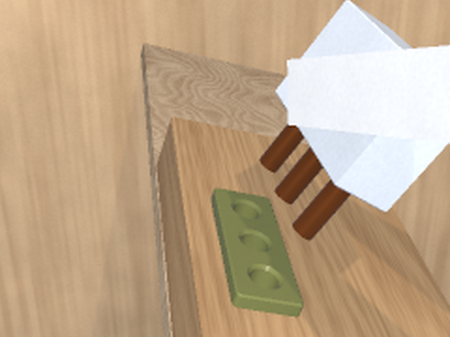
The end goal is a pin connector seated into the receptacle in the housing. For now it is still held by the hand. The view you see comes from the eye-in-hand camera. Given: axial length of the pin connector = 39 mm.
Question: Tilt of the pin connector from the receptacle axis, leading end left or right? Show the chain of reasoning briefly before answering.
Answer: Leading end at (283, 196)
30 mm back along its center line: (377, 84)
If it were straight, that would be at (335, 68)
The difference has a component of 45.8 px right
At about 5.29 px/mm, that's 45.8 / 5.29 = 8.7 mm
Its tail end leans asin(8.7 / 30) = 17° that way, so its leading end points left
Answer: left
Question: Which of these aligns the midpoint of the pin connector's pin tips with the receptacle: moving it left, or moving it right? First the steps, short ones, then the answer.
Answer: Leading end at (283, 196), receptacle at (255, 240)
Gap along the axis ≈ 13.5 mm
Pushed straight in, it lands at (263, 247)
Its miss has a component of 9.8 px right
Scale that way ≈ 4.66 px/mm
Offset = 9.8 / 4.66 = 2.1 mm
Answer: left
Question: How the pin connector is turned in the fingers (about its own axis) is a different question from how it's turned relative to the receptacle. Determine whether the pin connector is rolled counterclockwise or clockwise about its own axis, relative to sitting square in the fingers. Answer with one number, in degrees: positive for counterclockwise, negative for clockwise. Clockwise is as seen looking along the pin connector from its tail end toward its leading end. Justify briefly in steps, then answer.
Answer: Across its leading end, its midline runs from (275, 192) to (291, 200)
Square in the fingers, that would run from (277, 194) to (290, 198)
So it's rolled about 19° clockwise
Answer: -19
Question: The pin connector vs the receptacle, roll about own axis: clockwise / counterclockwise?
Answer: counterclockwise
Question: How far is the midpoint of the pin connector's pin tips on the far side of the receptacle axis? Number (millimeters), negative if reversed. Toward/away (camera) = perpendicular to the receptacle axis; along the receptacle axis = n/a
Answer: -1.3
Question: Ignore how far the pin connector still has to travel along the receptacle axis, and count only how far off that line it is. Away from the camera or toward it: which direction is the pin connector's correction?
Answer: Away from the camera.
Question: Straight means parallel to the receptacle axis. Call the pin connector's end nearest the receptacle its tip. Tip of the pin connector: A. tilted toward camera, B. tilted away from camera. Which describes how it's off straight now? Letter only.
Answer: A
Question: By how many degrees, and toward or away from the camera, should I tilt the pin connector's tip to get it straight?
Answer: 10 degrees, away from the camera.
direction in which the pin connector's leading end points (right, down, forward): [-0.56, 0.76, 0.32]
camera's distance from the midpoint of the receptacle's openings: 16.4 cm
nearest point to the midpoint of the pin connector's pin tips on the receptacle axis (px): (275, 190)
